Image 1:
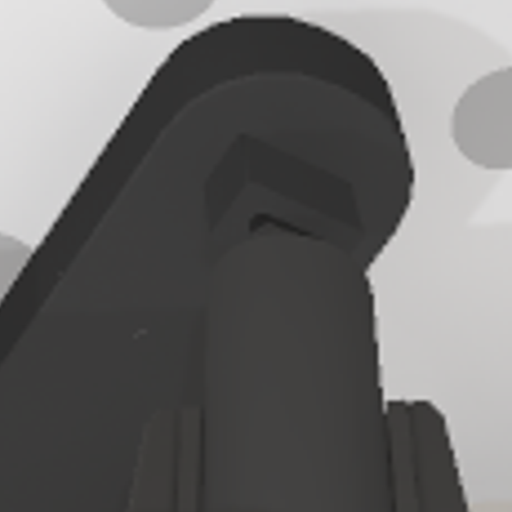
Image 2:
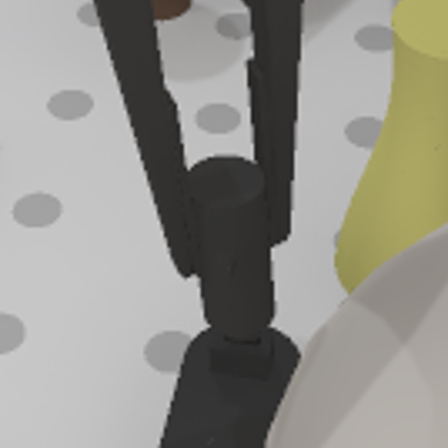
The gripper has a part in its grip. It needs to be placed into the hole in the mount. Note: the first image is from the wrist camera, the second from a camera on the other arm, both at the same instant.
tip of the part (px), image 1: (289, 239)
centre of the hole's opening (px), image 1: (287, 236)
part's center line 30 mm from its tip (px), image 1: (295, 469)
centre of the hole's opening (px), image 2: (242, 338)
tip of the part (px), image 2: (242, 337)
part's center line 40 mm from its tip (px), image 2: (226, 198)
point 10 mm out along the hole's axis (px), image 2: (242, 305)
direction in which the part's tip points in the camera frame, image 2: [0.07, 0.61, 0.79]
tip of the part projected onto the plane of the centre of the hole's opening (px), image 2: (242, 339)
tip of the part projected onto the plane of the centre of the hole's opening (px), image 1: (288, 236)
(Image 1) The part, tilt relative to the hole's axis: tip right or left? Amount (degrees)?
right, 5°
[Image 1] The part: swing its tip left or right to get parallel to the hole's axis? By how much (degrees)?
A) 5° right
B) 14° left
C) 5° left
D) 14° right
C
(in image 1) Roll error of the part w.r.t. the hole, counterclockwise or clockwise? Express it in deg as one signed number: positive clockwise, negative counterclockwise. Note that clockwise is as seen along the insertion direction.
-3
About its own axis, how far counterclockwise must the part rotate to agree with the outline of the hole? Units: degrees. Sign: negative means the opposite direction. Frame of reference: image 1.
-3
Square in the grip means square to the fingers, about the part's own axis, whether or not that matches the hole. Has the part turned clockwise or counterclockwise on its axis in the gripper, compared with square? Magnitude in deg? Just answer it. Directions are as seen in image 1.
clockwise, 30°
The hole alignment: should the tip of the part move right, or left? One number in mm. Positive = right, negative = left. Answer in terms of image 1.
-0.1
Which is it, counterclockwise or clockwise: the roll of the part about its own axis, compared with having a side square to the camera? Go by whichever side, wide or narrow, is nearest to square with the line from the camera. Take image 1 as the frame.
clockwise
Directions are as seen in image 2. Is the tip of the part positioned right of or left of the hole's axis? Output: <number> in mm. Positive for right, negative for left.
0.1
